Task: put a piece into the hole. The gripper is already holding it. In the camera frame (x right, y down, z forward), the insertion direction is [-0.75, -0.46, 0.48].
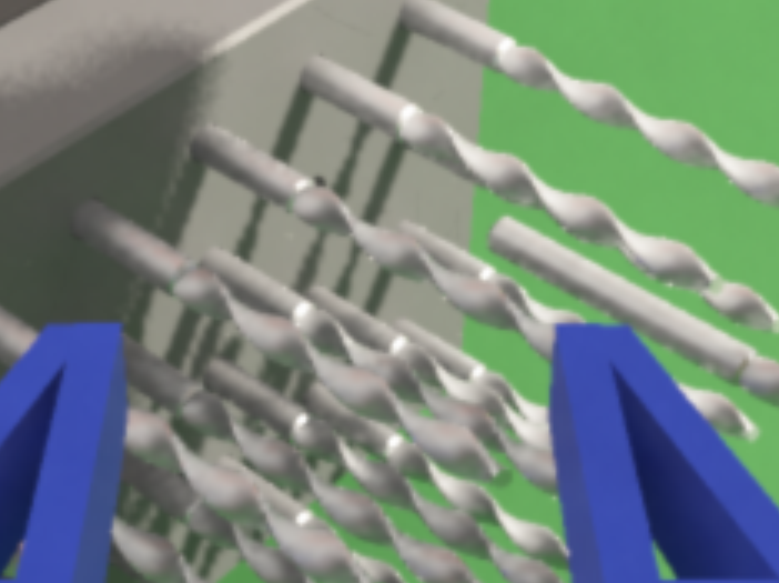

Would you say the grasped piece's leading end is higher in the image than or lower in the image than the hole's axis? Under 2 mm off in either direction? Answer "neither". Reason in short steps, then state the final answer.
Leading end at (496, 232), hole at (312, 193)
Gap along the axis ≈ 22.0 mm
Pushed straight in, it lands at (314, 133)
Its miss has a component of 53.3 px up in the image
Scale that way ≈ 10.35 px/mm
Offset = 53.3 / 10.35 = 5.1 mm
Answer: Higher
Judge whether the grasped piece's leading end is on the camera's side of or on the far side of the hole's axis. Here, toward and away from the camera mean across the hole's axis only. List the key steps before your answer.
Leading end at (496, 232), hole at (312, 193)
Gap along the axis ≈ 22.0 mm
Pushed straight in, it lands at (314, 133)
Its miss has a component of 27.0 px towards the camera
Scale that way ≈ 5.44 px/mm
Offset = 27.0 / 5.44 = 5.0 mm
Answer: Camera's side
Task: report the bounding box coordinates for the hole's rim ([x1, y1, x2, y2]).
[299, 175, 325, 210]
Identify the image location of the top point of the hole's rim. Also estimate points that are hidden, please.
(322, 176)
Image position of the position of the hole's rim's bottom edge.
(303, 210)
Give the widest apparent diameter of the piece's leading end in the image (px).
39 px
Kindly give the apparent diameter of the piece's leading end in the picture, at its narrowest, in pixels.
17 px
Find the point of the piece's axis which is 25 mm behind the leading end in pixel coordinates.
(733, 362)
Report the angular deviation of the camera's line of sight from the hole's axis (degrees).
59 degrees
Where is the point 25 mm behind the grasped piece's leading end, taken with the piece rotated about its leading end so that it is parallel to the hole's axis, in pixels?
(733, 362)
